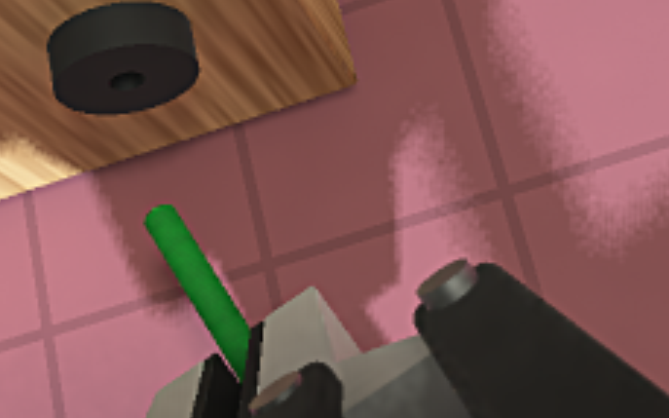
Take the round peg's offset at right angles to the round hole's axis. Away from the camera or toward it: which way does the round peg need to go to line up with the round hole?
toward
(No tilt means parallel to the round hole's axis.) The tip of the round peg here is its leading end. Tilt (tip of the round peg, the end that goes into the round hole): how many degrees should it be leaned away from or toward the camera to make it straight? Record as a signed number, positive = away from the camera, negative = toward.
-7°
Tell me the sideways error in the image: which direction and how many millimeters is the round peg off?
Right, 0.8 mm
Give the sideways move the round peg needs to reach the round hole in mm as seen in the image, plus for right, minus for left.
-0.8 mm
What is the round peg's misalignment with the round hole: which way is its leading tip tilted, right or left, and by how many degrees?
Left, 19 degrees
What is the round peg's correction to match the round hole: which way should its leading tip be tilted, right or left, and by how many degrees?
Right, 19 degrees
